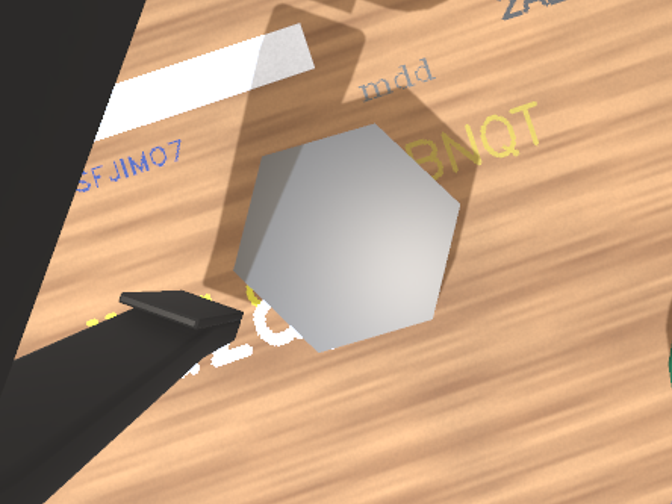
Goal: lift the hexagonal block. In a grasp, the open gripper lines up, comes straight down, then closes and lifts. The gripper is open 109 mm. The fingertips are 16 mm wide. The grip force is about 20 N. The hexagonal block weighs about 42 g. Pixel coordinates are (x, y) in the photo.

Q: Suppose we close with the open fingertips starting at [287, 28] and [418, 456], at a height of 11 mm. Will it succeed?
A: Yes
